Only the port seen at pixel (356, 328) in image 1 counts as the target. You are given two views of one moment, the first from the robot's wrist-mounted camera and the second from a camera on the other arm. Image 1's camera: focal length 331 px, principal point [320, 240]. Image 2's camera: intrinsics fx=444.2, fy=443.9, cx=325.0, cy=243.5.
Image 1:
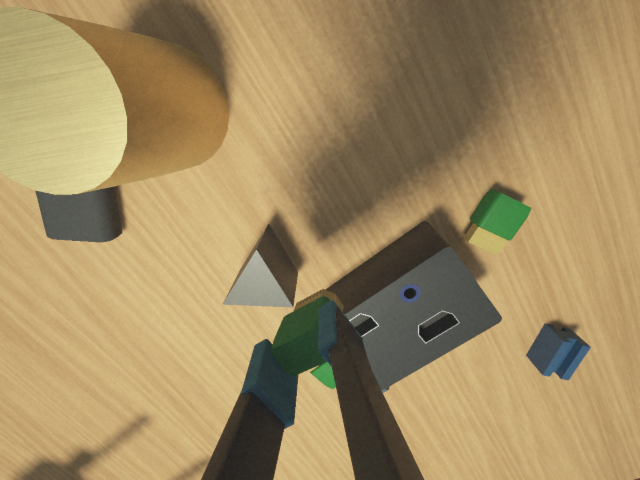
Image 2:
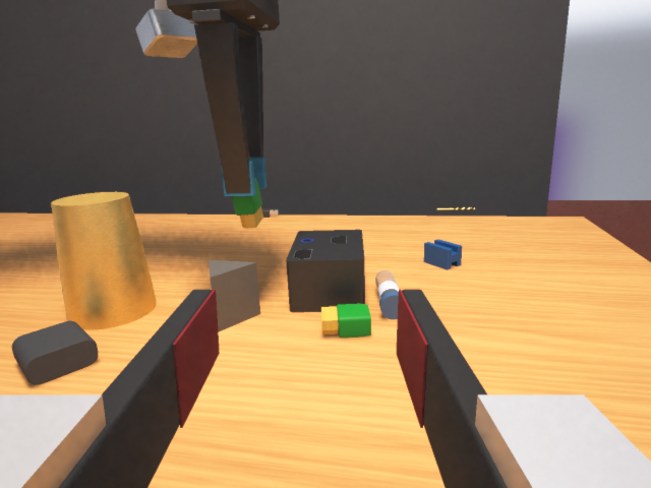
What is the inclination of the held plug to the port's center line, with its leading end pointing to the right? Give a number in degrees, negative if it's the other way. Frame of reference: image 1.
8
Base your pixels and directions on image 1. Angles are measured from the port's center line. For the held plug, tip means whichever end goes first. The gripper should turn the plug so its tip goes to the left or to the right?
So the tip goes to the left.
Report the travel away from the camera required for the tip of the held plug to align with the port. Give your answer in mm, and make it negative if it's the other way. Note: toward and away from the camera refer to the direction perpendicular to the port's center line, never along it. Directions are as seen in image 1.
33
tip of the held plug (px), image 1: [317, 305]
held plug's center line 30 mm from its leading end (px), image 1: [305, 347]
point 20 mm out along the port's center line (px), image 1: [359, 352]
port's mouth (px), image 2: [302, 253]
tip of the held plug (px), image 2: [252, 223]
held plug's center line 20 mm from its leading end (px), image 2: [247, 198]
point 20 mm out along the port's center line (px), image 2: [301, 229]
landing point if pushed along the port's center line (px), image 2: [255, 253]
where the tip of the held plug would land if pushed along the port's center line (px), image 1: [317, 279]
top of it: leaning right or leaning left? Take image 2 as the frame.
left
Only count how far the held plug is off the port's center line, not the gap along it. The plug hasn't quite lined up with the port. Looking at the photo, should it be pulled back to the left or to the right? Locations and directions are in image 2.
It should be pulled back to the right.
